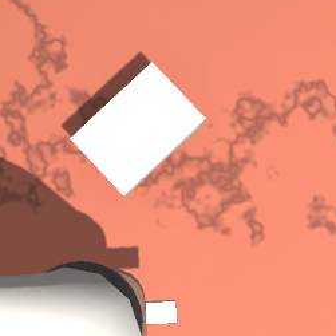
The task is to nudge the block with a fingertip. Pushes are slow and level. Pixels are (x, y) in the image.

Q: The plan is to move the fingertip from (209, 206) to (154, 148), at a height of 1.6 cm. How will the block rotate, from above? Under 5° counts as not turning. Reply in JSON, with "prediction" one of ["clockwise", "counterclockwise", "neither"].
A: {"prediction": "neither"}
